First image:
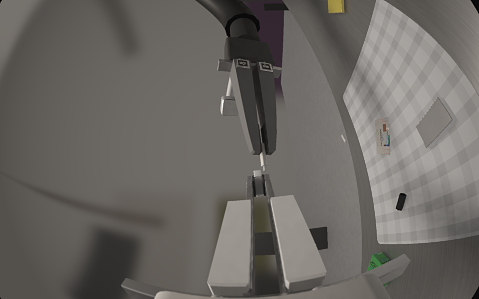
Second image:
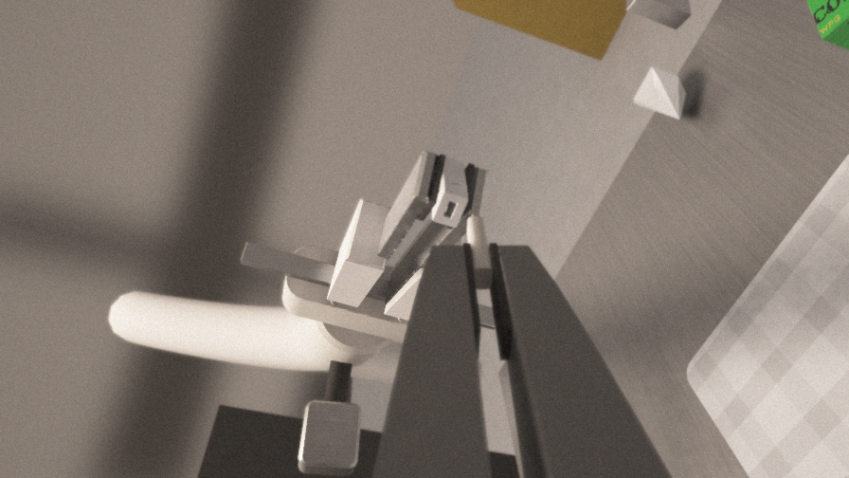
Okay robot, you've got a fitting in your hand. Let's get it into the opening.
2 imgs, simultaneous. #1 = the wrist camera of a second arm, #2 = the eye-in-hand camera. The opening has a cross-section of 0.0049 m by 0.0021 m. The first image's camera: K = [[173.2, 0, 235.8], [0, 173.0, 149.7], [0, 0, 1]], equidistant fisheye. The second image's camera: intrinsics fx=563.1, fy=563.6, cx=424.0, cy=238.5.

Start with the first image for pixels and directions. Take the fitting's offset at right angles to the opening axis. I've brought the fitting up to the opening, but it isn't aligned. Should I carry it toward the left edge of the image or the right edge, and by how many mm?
The left edge, 7.1 mm
